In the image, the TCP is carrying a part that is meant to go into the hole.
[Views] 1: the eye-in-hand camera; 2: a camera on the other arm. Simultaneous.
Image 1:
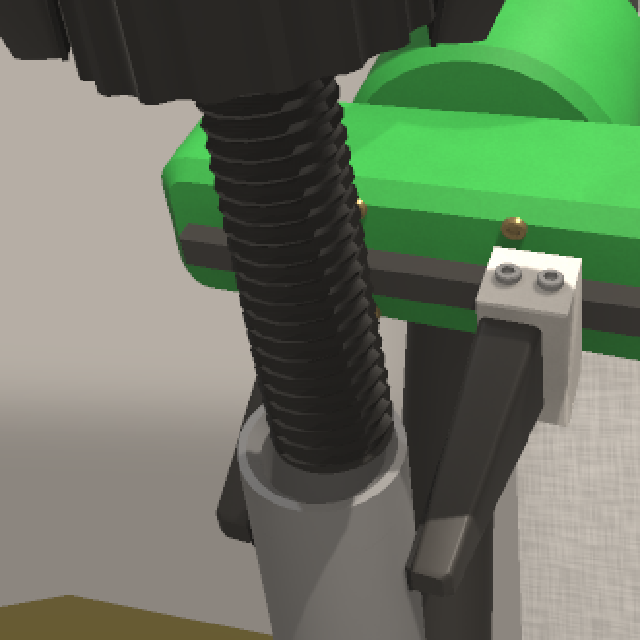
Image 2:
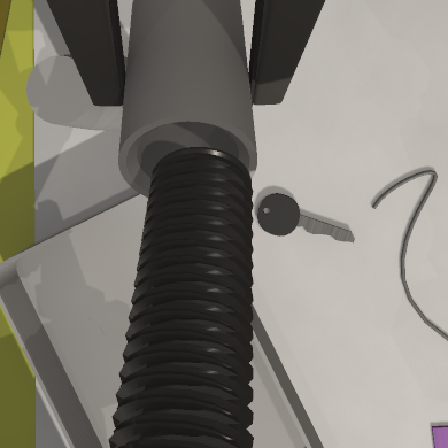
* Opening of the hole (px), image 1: (321, 443)
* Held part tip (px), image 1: (333, 432)
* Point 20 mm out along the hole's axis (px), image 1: (307, 348)
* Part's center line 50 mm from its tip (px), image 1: (278, 150)
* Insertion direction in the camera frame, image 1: [0.14, 0.87, 0.48]
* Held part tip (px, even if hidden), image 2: (201, 180)
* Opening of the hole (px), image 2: (187, 164)
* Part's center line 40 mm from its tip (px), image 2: (186, 380)
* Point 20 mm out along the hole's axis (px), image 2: (188, 251)
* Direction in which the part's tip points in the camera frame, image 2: [0.08, -0.69, 0.72]
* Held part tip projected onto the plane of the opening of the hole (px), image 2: (201, 165)
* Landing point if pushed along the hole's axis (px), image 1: (335, 448)
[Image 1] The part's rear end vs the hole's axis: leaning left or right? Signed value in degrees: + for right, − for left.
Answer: -3
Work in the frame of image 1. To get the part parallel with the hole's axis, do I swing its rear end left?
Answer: No
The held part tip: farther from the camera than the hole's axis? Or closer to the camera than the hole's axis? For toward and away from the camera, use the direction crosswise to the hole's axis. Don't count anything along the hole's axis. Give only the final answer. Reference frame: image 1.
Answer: Closer
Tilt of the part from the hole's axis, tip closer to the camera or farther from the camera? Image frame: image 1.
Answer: Closer
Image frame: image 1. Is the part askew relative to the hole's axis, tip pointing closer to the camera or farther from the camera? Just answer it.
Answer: Closer
